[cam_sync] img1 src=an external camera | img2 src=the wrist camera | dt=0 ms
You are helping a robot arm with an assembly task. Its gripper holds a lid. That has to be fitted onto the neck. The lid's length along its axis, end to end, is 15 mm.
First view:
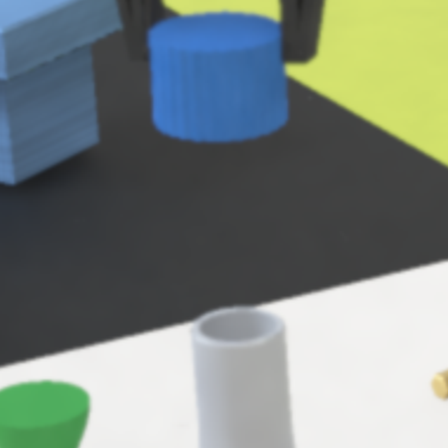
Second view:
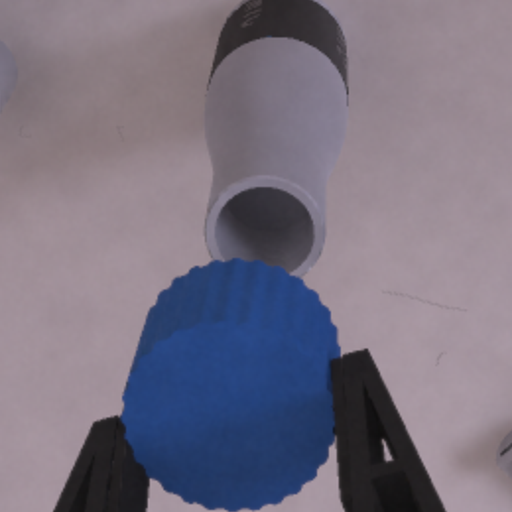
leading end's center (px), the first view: [220, 118]
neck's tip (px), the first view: [237, 325]
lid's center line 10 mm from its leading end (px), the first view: [218, 60]
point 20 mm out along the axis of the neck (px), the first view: [229, 213]
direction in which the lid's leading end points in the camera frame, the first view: [0.05, 0.97, 0.25]
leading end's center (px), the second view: [240, 349]
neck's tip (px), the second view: [264, 233]
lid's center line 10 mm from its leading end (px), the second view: [232, 393]
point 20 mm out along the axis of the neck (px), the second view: [258, 298]
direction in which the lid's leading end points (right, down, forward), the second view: [0.09, -0.32, 0.94]
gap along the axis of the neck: 37.5 mm
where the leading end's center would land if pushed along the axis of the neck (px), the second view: [255, 218]
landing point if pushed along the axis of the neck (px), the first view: [236, 331]
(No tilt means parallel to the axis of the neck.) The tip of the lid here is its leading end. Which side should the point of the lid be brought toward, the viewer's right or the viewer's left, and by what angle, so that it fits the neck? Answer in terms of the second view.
The viewer's left, 2°
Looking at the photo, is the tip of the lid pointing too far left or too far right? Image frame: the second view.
It's pointing too far right.
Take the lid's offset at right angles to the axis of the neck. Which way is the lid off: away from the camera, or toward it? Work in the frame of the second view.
toward
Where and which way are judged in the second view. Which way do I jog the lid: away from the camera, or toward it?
away
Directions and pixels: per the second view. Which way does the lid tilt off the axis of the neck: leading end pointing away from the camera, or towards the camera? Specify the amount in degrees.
1° towards
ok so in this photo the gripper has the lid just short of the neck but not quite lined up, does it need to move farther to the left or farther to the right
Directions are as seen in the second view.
farther to the right
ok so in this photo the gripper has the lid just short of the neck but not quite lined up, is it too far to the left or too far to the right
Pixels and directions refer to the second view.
too far to the left
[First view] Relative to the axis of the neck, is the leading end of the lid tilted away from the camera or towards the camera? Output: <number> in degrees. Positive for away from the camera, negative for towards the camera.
1
